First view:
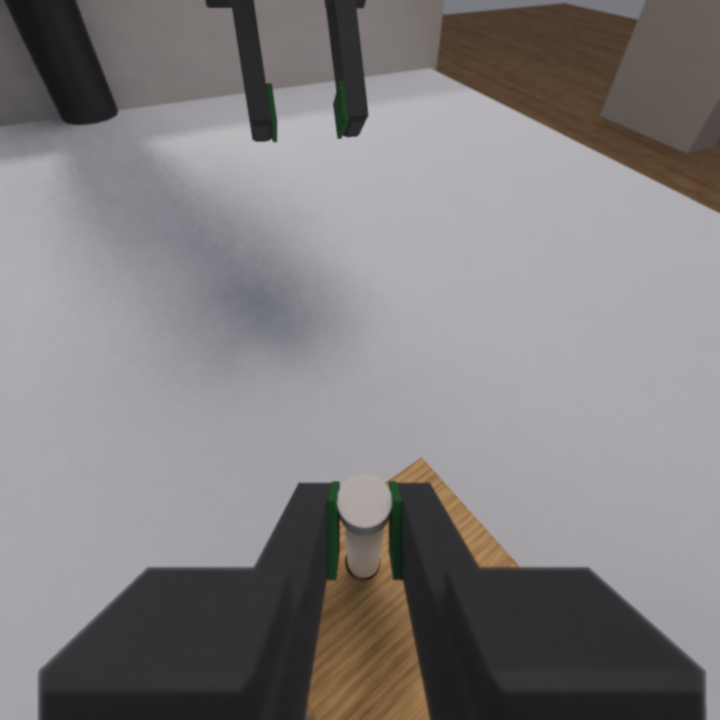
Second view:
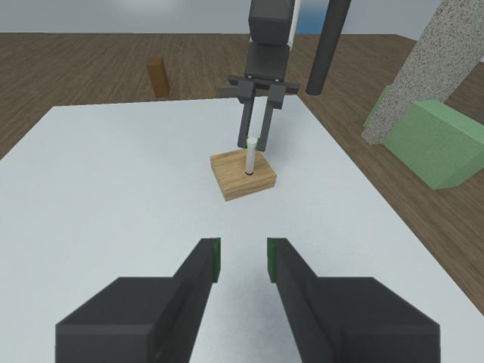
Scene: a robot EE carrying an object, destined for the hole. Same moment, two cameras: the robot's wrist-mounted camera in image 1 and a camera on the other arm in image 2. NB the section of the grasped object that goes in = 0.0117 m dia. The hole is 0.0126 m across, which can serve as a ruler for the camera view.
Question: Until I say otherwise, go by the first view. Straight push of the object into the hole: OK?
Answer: Yes. It's lined up and straight, so push it straight in.
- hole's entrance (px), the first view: x=362, y=561
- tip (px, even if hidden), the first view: x=363, y=560
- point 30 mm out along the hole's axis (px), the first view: x=362, y=533
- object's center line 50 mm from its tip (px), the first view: x=364, y=508
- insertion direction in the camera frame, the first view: [0.00, 0.66, 0.75]
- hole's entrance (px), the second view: x=249, y=172
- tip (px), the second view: x=249, y=171
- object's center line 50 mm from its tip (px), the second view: x=251, y=144
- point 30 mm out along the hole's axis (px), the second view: x=250, y=157
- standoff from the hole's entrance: 2.0 mm
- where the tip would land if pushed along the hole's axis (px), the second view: x=249, y=172
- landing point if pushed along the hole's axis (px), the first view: x=363, y=562
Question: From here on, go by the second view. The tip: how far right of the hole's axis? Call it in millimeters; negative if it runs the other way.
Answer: -0.3
